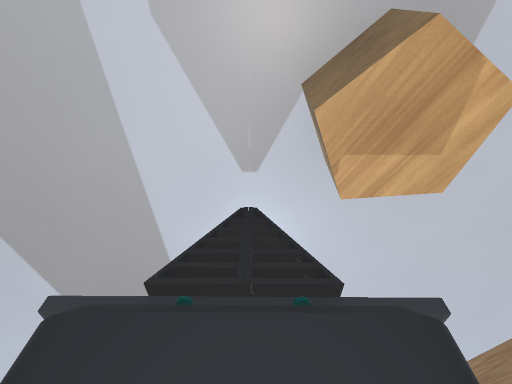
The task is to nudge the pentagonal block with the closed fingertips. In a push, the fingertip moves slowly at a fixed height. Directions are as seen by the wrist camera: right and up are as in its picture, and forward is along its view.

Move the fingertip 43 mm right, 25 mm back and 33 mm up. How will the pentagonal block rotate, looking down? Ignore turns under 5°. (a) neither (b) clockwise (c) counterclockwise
a
